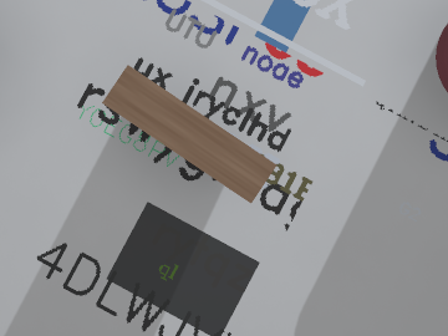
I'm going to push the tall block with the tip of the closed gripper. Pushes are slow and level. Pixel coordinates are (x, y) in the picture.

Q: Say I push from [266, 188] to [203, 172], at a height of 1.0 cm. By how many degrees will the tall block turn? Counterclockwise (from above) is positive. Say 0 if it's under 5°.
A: -18
